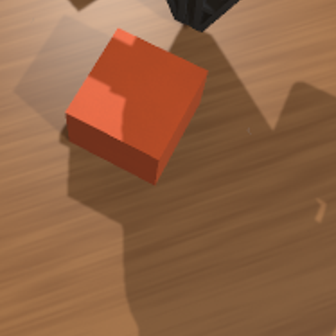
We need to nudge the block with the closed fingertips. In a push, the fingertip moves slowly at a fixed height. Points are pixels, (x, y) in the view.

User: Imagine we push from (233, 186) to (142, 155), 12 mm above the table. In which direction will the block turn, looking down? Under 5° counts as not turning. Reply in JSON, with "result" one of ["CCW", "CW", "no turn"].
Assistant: {"result": "CW"}
